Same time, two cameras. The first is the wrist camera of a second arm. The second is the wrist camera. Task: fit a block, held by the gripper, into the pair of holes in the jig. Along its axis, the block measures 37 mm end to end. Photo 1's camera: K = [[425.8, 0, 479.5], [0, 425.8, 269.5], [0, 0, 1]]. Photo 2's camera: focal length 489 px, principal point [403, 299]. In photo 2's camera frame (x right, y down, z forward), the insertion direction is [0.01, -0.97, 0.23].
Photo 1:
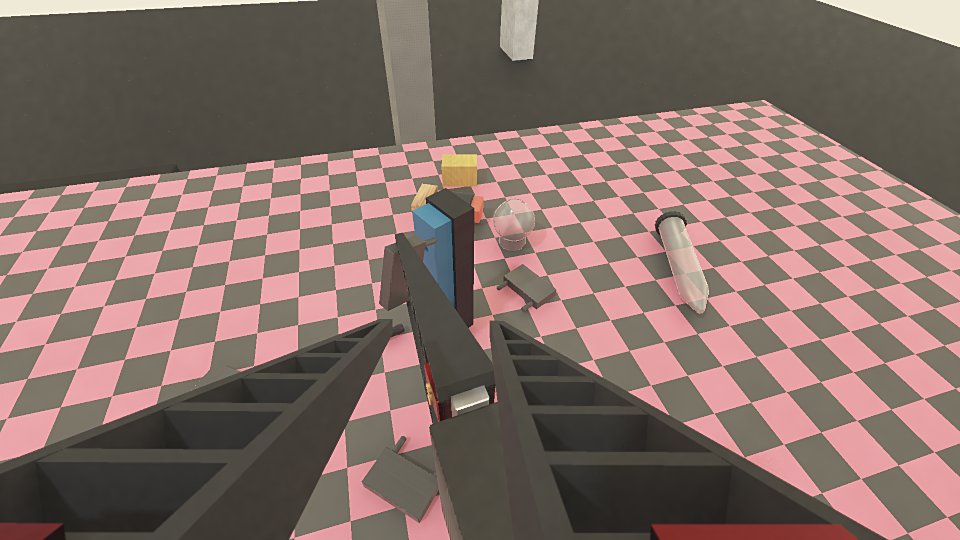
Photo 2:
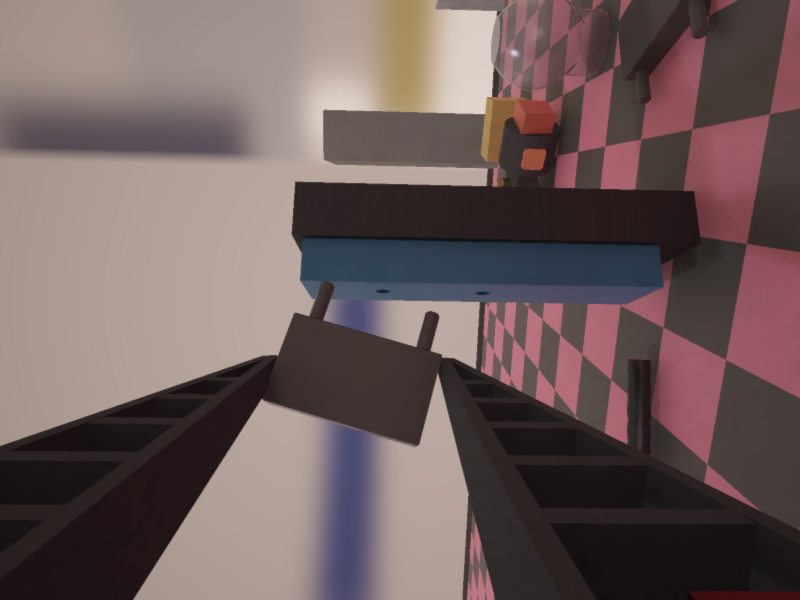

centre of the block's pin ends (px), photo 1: [431, 260]
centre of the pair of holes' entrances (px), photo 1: [428, 265]
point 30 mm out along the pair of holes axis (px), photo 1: [391, 286]
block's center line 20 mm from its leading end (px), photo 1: [407, 270]
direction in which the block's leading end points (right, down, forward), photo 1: [0.63, -0.32, 0.70]
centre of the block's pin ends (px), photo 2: [380, 298]
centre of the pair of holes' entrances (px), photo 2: [433, 292]
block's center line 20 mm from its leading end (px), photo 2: [360, 363]
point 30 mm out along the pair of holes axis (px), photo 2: [433, 388]
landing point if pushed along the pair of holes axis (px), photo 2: [380, 281]
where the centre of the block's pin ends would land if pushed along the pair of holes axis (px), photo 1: [437, 257]

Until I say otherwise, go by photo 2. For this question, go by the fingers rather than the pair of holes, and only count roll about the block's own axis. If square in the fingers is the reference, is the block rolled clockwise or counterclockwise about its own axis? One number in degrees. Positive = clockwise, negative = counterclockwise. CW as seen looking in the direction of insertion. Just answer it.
1

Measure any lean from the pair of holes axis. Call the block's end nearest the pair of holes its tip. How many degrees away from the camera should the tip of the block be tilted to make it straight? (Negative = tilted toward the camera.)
-7°

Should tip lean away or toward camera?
toward

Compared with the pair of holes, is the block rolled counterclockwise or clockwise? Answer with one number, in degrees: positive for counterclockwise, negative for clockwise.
0

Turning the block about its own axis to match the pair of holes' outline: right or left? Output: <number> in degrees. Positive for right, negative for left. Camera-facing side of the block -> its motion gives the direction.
0

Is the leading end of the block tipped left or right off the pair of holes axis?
right

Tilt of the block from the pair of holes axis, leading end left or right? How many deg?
15° right

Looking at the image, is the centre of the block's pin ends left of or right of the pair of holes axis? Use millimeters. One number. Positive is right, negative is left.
-16.0

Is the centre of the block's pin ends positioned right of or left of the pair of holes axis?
left

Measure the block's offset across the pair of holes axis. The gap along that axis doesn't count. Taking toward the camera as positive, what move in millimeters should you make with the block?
-12.4 mm

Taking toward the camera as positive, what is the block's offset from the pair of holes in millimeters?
12.4 mm

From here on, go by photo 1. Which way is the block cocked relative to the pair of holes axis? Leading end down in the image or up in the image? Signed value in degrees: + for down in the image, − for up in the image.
5

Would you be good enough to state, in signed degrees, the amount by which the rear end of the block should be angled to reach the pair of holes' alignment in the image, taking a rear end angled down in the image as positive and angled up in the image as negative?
+5°
